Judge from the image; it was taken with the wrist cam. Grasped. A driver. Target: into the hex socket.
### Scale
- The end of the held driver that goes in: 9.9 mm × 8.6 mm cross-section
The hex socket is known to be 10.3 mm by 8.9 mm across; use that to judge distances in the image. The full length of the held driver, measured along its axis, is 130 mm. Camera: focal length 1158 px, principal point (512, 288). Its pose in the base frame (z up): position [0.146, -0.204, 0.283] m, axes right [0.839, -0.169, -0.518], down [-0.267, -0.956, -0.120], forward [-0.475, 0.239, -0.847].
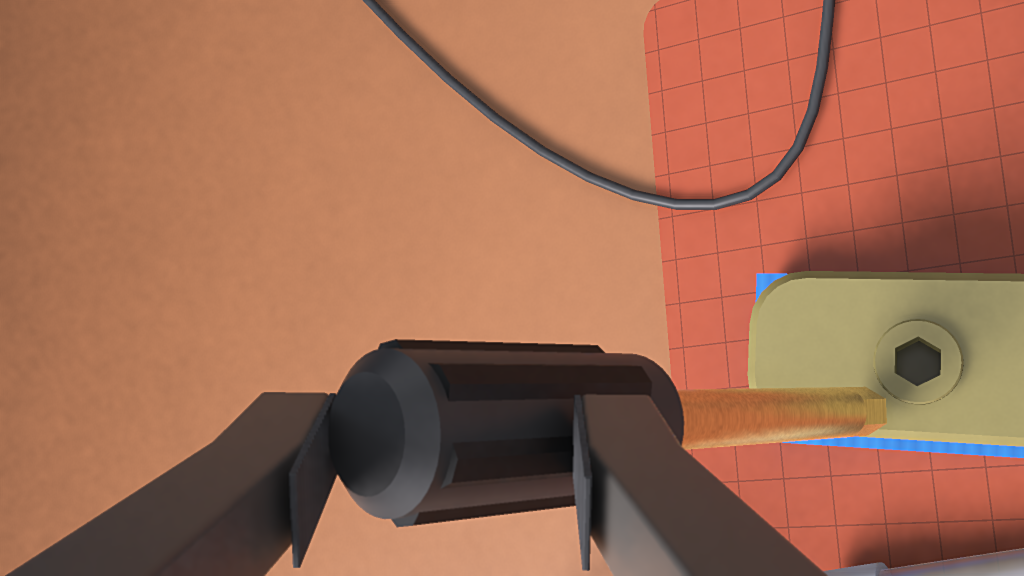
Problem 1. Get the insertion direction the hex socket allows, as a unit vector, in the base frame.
[-0.19, 0.05, -0.98]

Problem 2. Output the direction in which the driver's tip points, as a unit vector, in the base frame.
[0.24, 0.00, -0.97]

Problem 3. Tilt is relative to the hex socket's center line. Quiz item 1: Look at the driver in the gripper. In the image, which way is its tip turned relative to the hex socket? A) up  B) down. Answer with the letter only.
A

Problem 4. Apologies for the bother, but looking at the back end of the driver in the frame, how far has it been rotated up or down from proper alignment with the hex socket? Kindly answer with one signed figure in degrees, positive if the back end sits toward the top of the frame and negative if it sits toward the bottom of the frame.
-2°

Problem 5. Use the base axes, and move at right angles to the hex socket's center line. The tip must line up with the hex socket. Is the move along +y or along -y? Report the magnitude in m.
+y, 0.0080 m

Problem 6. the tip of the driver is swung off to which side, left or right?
right

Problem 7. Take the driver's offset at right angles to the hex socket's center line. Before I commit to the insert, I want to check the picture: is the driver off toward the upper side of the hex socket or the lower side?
It's off toward the lower side in the picture.

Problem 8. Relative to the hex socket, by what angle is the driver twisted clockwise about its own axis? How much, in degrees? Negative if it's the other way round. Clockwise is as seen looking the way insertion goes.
-3

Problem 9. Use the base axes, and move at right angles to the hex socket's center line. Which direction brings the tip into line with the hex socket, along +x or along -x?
+x
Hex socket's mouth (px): (917, 361)
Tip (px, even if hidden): (868, 411)
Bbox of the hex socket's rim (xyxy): [894, 337, 941, 385]
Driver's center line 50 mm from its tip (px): (728, 417)
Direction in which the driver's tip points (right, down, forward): [0.70, 0.05, 0.71]
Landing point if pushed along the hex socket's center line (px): (869, 411)
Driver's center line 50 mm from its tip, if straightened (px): (851, 405)
